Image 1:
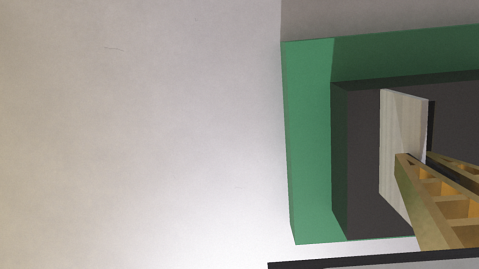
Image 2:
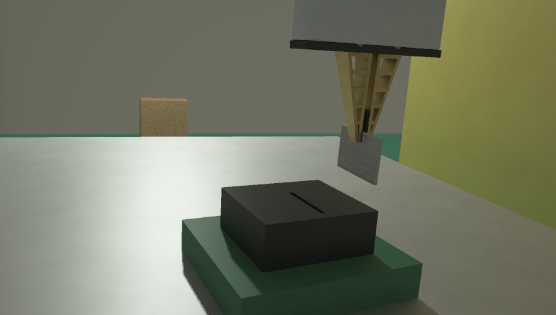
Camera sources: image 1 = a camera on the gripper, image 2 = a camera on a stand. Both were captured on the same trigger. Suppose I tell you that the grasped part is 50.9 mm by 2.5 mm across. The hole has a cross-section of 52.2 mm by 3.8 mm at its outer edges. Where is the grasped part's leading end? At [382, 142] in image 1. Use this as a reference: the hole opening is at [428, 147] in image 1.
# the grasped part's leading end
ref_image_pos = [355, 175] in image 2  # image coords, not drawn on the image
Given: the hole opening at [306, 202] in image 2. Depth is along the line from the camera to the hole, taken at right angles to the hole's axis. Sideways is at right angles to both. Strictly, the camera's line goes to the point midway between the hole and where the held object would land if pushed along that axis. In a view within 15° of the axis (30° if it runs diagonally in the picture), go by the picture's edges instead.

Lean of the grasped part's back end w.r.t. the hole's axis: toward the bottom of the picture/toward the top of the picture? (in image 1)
up
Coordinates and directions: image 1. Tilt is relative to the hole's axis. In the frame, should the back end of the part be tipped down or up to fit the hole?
down
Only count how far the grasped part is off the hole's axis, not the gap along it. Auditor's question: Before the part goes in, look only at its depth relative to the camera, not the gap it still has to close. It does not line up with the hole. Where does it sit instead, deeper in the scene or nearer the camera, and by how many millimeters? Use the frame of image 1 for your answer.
Nearer the camera, 36 mm
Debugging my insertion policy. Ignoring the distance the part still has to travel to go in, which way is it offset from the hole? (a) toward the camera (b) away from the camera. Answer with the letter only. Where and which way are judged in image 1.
a
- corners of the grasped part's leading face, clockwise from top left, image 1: [380, 89], [385, 88], [384, 192], [378, 192]
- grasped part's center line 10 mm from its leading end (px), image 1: [391, 148]
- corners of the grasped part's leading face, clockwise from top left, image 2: [337, 165], [339, 165], [376, 185], [374, 185]
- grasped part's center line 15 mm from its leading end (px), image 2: [358, 156]
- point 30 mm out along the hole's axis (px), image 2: [309, 165]
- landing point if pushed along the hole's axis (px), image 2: [352, 203]
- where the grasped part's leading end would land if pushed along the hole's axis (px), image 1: [364, 129]
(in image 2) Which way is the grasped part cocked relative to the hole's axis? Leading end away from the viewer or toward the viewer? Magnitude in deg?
away, 2.2 degrees
